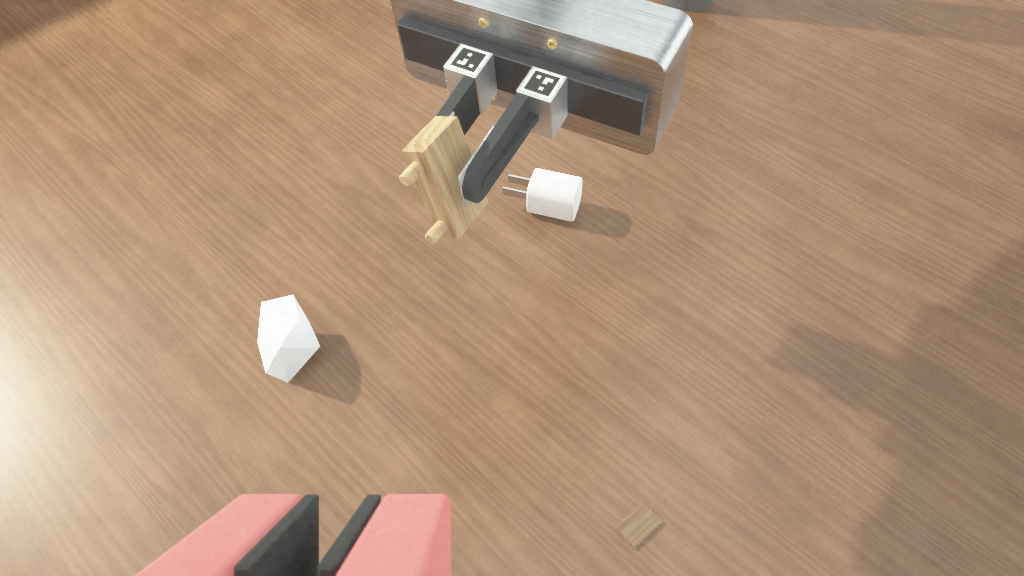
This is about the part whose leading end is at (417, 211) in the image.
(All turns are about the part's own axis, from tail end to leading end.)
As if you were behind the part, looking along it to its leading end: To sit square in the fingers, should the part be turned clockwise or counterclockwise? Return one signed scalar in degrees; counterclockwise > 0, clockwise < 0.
20
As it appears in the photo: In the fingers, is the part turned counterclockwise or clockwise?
Counterclockwise
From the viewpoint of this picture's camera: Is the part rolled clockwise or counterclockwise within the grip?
Counterclockwise
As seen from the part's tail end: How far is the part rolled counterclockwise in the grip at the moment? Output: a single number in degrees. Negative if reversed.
-20
